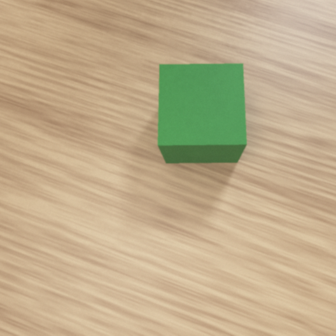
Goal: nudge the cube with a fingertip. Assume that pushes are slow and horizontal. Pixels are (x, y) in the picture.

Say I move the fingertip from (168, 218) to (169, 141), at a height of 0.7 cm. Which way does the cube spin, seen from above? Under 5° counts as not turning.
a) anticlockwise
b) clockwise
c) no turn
b

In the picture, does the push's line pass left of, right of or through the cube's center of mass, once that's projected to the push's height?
Left of it

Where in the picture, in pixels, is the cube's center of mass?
(201, 117)

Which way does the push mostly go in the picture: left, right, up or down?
up
